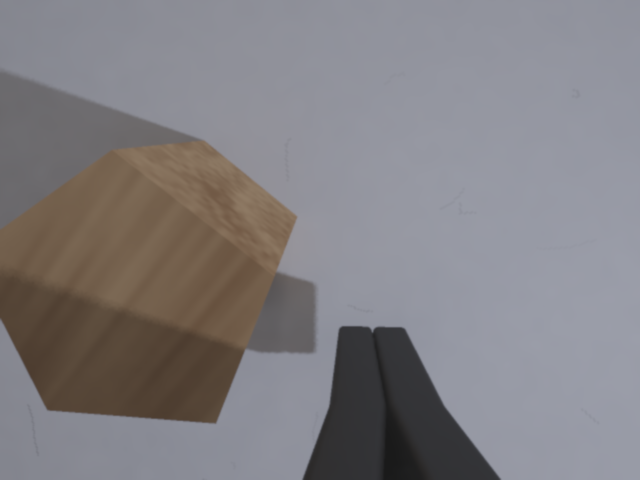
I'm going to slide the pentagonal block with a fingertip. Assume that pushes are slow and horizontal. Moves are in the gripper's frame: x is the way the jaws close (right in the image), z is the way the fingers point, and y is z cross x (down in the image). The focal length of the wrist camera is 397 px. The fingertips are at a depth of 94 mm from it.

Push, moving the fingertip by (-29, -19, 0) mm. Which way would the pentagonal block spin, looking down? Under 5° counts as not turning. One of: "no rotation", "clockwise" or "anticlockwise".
no rotation

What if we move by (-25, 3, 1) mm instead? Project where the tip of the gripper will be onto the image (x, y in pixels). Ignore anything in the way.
(265, 370)

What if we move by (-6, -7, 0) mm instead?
(345, 336)
